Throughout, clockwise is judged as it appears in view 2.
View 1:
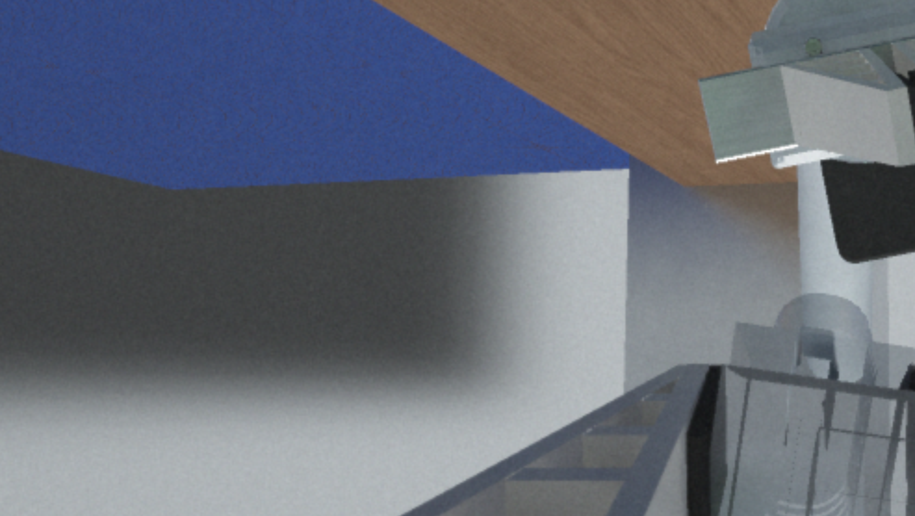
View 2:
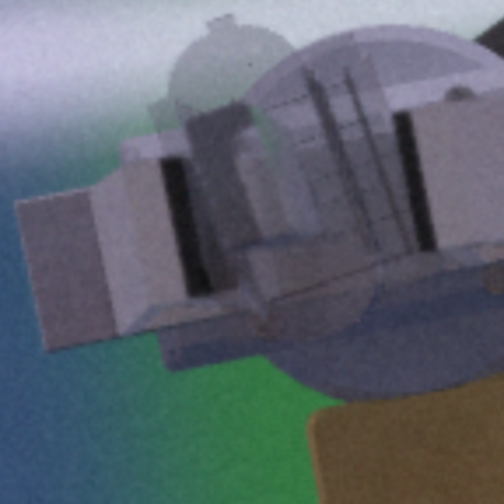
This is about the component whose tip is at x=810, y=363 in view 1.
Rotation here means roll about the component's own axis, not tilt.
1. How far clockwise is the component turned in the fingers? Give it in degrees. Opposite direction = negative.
-8
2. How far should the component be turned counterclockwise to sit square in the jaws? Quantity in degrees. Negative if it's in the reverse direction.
-8
